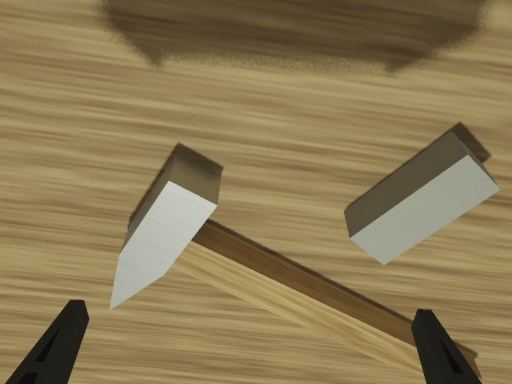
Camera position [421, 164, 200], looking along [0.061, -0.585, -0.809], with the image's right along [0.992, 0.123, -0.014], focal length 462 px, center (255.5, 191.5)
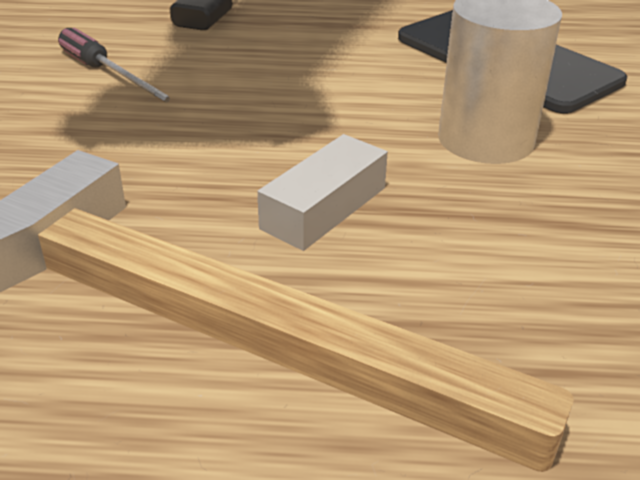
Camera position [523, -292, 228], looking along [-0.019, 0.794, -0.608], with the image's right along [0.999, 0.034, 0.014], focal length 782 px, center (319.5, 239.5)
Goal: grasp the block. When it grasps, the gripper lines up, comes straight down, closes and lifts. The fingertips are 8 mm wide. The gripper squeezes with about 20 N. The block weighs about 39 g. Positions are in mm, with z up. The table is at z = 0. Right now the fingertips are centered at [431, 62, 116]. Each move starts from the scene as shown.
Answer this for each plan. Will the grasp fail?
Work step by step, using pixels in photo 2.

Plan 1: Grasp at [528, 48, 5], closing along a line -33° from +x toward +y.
Open fingertips: [277, 156] and [424, 213]
Their height above the table: 5 mm
Way in: clear.
The fingers overlap it by 17 mm from their tips.
Width at the pads: 27 mm
Once gripped, the pads press on it head-on.
Weight: about 39 g
Center of mass: [324, 189], 19 mm horizontally from the middle of where it's gripped
The pads can hold that.
Answer: No

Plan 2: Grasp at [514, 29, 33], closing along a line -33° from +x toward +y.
Open fingertips: [244, 127] and [401, 186]
Their height above the table: 33 mm
Way in: clear.
Between the pads: nothing. They close 11 mm short of it.
Answer: Yes
